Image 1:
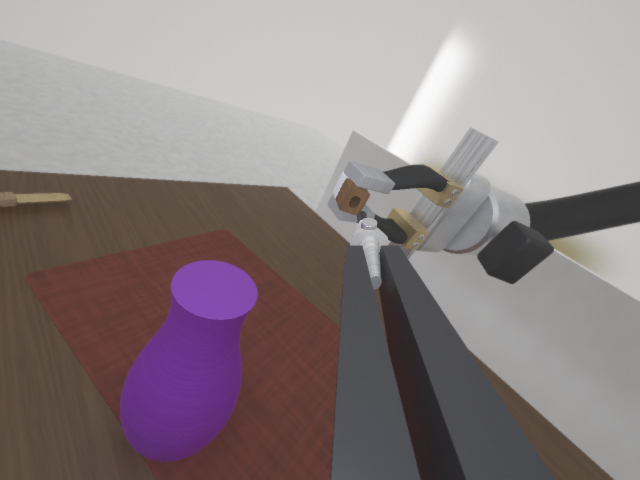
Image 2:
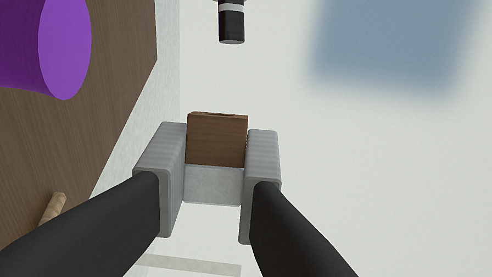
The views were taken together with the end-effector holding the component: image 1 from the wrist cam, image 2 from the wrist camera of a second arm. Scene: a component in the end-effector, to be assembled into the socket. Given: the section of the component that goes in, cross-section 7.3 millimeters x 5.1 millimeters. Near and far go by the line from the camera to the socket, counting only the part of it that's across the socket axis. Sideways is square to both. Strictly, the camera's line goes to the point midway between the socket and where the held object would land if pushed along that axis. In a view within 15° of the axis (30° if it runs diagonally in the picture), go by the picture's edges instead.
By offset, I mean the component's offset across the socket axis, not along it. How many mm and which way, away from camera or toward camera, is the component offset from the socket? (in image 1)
3 mm toward the camera.
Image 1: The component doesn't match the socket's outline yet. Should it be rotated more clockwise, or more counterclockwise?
It should be rotated more clockwise.
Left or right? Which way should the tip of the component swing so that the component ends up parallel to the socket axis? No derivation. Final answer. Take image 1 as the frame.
Left
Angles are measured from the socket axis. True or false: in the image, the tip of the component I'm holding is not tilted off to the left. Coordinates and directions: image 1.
True
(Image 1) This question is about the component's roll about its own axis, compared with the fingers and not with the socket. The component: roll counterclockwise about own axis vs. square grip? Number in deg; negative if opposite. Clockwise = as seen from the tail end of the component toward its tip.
-1
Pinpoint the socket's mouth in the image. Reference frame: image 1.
(354, 202)
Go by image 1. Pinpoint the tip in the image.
(361, 216)
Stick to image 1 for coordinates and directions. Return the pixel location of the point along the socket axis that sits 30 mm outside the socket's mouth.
(367, 230)
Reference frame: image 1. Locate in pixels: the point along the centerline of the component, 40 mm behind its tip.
(372, 269)
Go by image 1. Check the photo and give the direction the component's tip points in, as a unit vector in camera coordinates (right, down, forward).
[0.00, -0.63, 0.77]
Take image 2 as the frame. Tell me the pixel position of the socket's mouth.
(219, 114)
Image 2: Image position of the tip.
(231, 42)
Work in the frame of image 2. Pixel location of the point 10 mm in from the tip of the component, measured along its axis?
(231, 5)
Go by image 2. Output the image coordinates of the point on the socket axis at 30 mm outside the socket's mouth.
(227, 3)
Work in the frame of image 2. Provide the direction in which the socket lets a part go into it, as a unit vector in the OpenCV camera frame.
[-0.08, 0.99, 0.13]
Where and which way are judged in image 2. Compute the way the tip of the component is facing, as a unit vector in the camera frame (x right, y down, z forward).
[0.02, 1.00, 0.03]
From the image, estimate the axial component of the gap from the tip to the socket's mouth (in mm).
20 mm
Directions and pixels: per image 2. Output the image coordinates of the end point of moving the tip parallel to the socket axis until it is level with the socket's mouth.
(226, 114)
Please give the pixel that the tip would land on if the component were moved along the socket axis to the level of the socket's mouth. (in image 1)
(353, 198)
